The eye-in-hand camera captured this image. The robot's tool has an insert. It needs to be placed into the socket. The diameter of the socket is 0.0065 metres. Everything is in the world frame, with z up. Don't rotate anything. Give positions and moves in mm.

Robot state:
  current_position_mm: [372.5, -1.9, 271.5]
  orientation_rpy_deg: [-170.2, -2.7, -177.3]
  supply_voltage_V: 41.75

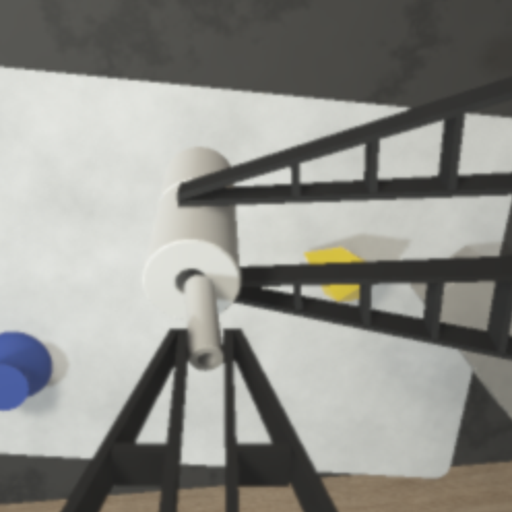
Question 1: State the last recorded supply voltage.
41.75 V
